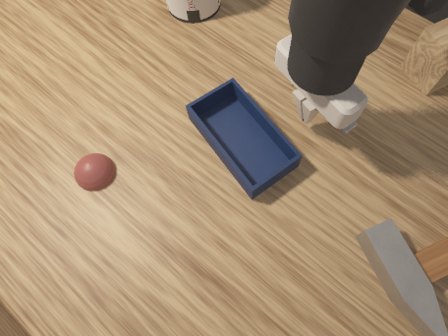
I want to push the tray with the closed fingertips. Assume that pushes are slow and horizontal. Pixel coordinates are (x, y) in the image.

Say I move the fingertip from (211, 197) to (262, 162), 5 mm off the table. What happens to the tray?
It slides, and turns counterclockwise by about 30° (seen from above).
